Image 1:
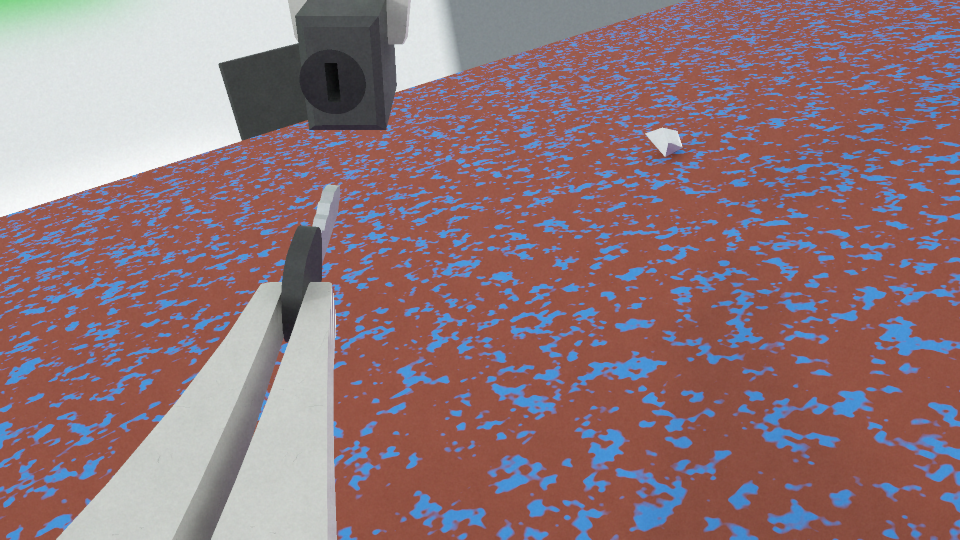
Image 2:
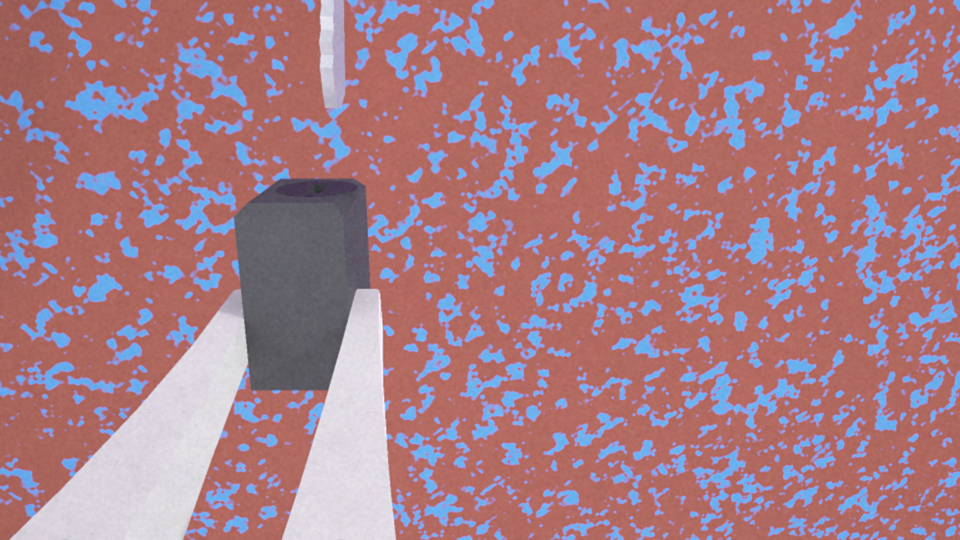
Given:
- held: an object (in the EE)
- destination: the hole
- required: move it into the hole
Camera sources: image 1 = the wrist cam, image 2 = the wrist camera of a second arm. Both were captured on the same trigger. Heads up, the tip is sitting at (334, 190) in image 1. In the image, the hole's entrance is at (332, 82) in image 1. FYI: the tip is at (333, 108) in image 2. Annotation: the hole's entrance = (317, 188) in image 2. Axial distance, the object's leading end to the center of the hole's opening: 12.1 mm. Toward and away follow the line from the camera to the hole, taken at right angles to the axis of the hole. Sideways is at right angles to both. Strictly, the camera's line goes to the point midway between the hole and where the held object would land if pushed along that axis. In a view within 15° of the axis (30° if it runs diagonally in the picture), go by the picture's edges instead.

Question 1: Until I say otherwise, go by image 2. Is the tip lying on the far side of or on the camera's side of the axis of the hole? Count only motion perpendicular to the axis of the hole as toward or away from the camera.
far side

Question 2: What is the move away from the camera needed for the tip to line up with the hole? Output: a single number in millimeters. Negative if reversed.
-20

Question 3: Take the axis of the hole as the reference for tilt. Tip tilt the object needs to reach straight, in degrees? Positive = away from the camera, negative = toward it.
+4°

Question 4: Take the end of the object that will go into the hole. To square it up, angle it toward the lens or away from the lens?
Away from the lens

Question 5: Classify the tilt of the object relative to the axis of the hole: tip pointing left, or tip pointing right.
left

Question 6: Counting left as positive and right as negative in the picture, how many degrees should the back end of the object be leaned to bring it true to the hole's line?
2°

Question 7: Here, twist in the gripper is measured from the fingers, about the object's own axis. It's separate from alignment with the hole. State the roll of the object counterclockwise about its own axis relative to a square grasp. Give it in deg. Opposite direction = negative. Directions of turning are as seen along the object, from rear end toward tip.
-6

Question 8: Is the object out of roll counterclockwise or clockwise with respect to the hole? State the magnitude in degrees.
clockwise, 6 degrees
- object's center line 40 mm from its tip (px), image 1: (296, 305)
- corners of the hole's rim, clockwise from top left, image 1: (324, 62), (337, 62), (340, 101), (328, 101)
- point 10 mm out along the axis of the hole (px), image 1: (325, 98)
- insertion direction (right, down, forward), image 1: [-0.01, -0.53, 0.85]
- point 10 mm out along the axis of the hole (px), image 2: (313, 131)
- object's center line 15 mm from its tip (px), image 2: (331, 28)
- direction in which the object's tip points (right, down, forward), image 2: [-0.02, 0.97, 0.23]
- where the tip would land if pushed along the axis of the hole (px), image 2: (336, 169)
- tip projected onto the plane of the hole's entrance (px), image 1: (342, 167)
